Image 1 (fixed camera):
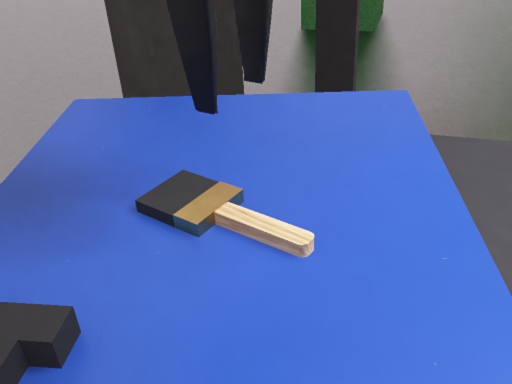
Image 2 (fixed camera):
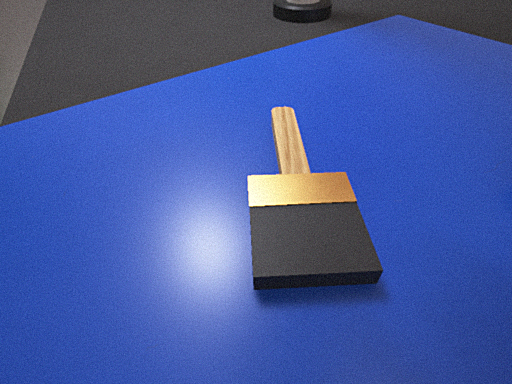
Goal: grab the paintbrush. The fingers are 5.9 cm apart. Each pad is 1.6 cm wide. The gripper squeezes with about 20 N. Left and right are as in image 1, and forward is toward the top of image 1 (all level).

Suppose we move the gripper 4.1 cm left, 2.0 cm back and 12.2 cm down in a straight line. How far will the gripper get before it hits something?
About 10.8 cm
